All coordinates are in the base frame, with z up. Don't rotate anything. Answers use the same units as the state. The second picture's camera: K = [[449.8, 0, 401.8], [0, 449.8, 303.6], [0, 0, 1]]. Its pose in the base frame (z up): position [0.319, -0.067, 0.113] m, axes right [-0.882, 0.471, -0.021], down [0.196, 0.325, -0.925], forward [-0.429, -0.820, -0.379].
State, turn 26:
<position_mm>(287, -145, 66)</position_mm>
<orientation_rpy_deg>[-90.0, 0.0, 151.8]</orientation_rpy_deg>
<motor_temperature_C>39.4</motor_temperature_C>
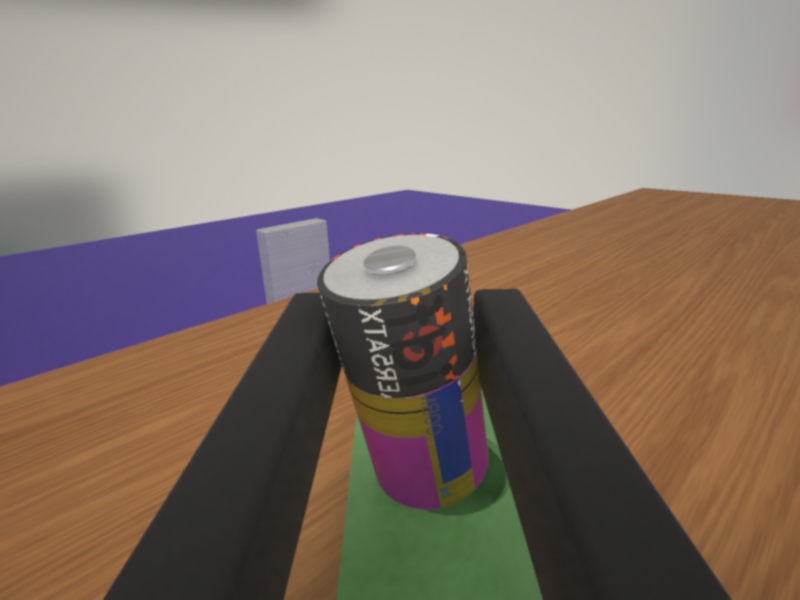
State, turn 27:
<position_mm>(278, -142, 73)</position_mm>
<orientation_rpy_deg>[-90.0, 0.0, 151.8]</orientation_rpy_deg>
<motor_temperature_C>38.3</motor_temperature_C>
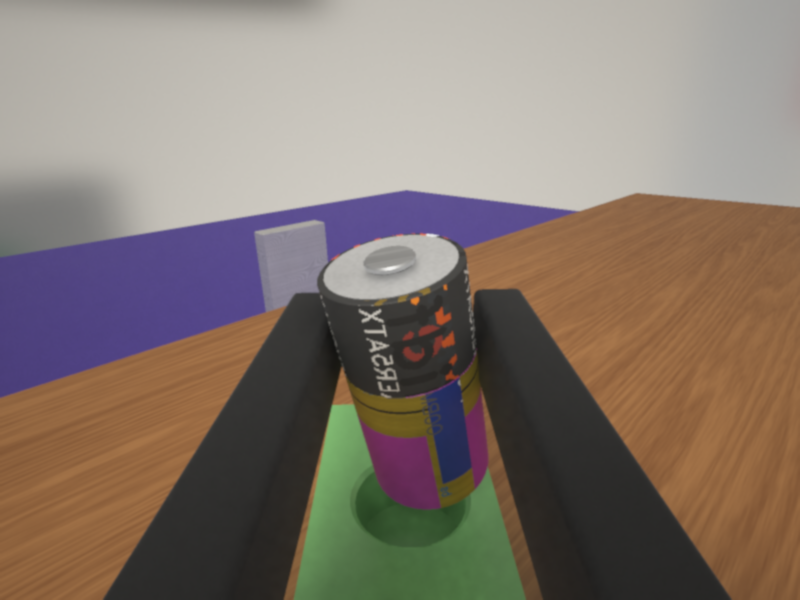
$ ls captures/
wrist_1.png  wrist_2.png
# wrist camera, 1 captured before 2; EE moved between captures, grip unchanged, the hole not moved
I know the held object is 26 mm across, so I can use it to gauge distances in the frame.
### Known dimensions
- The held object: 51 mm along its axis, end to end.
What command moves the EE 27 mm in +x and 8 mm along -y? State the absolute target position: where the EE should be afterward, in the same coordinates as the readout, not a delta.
(305, -150, 73)
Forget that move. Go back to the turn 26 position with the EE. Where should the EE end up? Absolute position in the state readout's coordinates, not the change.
(287, -145, 66)
